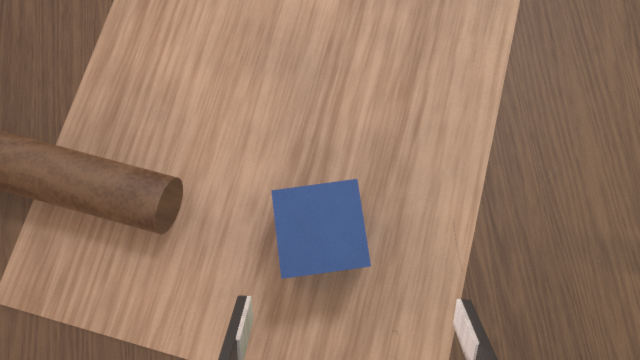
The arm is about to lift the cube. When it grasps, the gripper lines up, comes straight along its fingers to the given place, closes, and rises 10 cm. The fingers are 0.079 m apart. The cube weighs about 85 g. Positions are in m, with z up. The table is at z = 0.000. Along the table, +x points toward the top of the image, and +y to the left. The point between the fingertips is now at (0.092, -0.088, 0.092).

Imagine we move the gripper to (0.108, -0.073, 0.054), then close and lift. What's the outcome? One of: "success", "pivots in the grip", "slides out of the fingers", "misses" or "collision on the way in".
misses

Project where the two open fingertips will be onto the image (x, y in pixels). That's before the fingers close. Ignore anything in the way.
(236, 266) and (399, 269)

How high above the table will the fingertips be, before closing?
0.054 m

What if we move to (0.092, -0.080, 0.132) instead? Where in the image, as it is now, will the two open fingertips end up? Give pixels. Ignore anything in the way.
(204, 317) and (464, 322)

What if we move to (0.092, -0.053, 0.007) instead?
(217, 296) and (352, 299)

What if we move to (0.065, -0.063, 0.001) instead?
(234, 343) and (370, 346)

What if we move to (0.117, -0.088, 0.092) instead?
(254, 242) and (450, 245)

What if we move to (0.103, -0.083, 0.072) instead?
(249, 279) and (428, 282)

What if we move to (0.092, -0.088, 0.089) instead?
(253, 307) and (452, 310)

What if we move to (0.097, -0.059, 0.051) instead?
(206, 289) and (368, 292)
